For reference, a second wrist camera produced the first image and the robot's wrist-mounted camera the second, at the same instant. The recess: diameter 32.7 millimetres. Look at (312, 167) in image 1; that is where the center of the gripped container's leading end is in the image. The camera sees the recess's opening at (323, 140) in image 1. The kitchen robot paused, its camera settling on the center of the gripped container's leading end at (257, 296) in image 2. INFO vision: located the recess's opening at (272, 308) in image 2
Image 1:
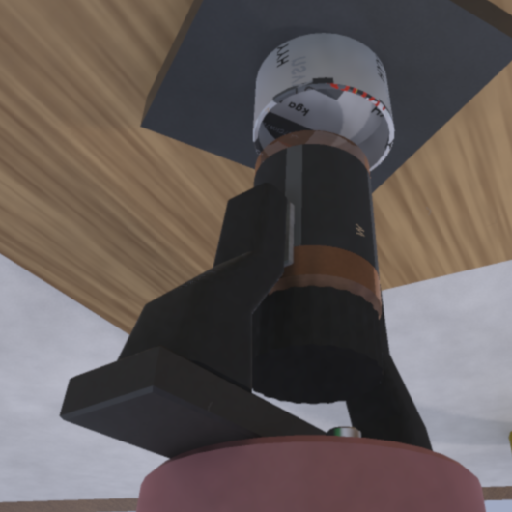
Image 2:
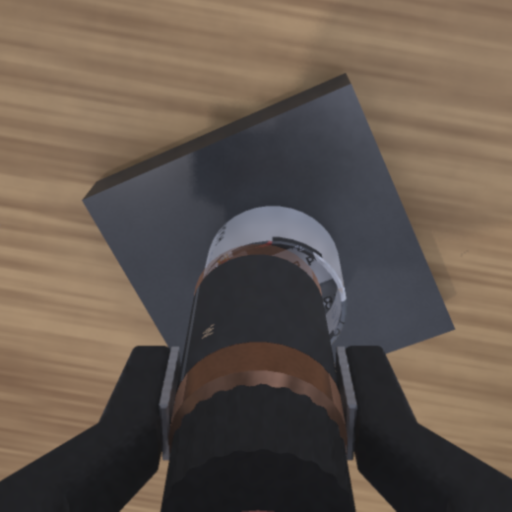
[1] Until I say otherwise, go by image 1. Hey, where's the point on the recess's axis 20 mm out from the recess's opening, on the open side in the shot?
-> (326, 202)
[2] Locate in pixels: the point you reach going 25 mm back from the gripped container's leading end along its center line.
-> (312, 246)
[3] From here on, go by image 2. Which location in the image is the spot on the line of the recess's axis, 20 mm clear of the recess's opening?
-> (270, 366)
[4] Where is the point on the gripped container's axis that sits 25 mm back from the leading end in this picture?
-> (257, 372)
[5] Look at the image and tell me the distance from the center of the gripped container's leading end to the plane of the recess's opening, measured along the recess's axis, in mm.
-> 3.6
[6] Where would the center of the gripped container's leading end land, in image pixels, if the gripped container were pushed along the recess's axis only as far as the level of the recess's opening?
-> (258, 287)
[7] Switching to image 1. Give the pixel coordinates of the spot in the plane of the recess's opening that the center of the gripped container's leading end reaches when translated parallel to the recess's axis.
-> (311, 156)
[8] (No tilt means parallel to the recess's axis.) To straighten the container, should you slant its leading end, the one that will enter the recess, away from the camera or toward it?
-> toward
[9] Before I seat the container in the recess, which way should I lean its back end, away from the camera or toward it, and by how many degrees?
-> Away from the camera, by 2 degrees.
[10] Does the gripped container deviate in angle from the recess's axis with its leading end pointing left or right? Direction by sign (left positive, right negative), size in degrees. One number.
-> -1
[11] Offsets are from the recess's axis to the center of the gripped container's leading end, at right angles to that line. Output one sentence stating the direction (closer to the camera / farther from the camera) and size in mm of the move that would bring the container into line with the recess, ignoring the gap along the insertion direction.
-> Move it 5.7 mm closer to the camera.
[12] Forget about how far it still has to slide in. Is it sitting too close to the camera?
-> No
